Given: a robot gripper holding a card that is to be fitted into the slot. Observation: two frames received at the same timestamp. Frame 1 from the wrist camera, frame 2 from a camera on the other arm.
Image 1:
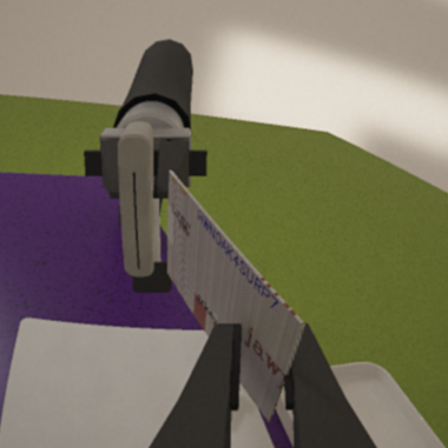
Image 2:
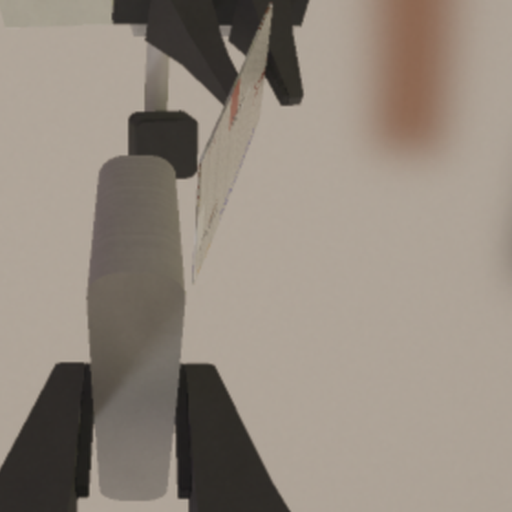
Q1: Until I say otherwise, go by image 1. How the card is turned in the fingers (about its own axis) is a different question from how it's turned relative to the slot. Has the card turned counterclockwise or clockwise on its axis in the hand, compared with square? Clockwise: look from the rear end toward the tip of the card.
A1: Clockwise
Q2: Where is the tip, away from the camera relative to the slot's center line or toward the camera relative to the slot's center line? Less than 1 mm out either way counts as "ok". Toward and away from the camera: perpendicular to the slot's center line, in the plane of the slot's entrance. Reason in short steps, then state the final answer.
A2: Image 1: tip at (168, 225), slot at (136, 223)
Image 2: tip at (195, 230), slot at (136, 271)
Let g be the gap along the axis, d the offset away from image 1's camera, and s the offset to the right in image 1
s ≈ 15.2 mm
In image 1 it looks -1.5 mm out along the axis: 0.42 g + 0.91 d - 0.08 s = -1.5
In image 2 it looks 11.6 mm out along the axis: 0.68 g + 0.73 d + 0.08 s = 11.6
Solving: g = 30.9 mm, d = -14.6 mm
Final answer: Toward
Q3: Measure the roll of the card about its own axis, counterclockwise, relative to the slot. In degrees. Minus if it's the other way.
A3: 0
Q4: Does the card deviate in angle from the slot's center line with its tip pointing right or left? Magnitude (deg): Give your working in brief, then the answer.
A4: Tip at (168, 225)
50 mm back along its center line: (224, 304)
If it were straight, that would be at (169, 290)
The difference has a component of 58.5 px right
At about 3.01 px/mm, that's 58.5 / 3.01 = 19.4 mm
Its rear end leans asin(19.4 / 50) = 23° that way, so its tip points left
Final answer: Left, 23°
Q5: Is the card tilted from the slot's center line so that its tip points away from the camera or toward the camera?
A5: Toward
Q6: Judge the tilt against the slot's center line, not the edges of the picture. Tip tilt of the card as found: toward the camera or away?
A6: As found, the tip is tilted 10° toward the camera.
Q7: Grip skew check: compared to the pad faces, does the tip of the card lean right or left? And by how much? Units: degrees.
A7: Left, 32°
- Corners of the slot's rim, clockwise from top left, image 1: (132, 174), (135, 174), (140, 267), (137, 267)
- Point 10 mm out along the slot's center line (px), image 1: (134, 231)
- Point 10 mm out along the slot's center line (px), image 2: (136, 243)
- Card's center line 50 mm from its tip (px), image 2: (241, 121)
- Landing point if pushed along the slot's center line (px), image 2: (204, 308)
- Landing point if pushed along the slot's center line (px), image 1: (168, 200)
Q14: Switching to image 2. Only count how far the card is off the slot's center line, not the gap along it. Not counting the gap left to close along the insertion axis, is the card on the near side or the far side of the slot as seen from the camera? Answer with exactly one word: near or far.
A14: far
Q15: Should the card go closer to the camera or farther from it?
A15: Closer
